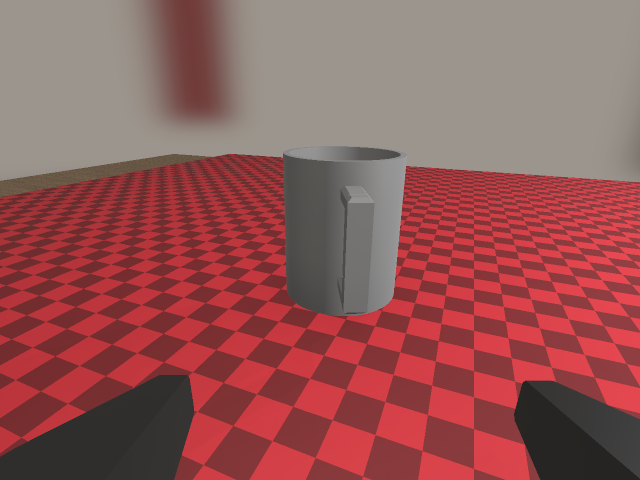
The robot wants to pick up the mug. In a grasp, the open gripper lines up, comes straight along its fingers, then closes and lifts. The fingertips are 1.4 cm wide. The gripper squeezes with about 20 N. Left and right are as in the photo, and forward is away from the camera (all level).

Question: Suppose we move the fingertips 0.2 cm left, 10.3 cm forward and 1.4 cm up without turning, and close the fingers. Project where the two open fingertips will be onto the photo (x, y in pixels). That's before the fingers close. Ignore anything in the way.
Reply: (250, 229) and (421, 231)

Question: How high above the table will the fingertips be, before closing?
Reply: 5.3 cm

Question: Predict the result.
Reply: It's held firmly, and lifts cleanly.

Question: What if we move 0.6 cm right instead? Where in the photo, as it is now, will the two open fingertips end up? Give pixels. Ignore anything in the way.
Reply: (213, 392) and (540, 397)

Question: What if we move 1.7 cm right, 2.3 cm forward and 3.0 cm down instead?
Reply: (266, 408) and (512, 411)

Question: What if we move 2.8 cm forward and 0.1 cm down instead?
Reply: (218, 337) and (476, 341)

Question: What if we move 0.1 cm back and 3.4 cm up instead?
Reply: (174, 288) and (548, 294)
